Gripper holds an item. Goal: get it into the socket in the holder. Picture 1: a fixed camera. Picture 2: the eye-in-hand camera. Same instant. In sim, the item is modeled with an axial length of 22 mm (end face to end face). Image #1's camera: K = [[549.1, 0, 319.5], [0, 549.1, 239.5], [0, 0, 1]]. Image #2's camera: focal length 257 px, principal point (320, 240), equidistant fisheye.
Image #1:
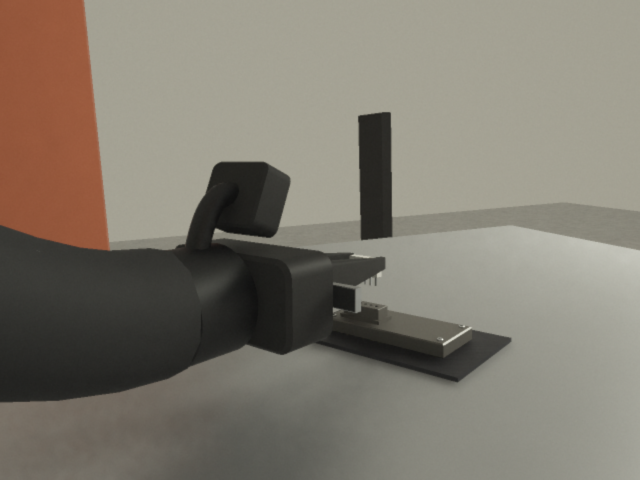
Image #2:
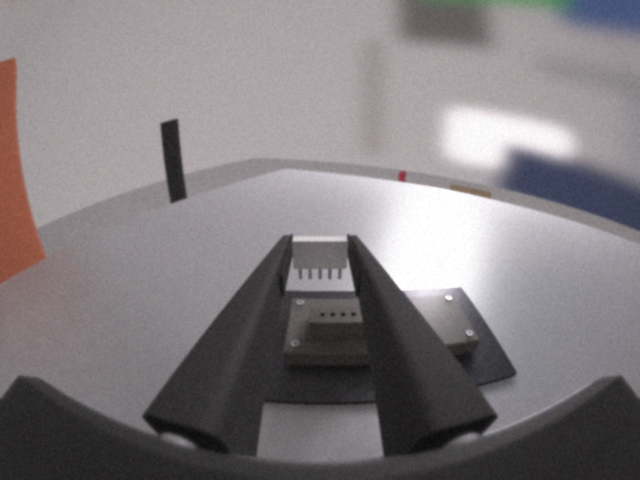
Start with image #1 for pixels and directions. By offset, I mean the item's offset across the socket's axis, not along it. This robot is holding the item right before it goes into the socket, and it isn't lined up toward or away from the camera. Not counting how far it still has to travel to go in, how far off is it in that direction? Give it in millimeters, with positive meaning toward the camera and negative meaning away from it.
-19.9 mm
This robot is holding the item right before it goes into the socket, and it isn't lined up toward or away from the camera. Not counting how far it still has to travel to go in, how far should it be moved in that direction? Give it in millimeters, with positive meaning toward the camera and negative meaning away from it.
+19.9 mm
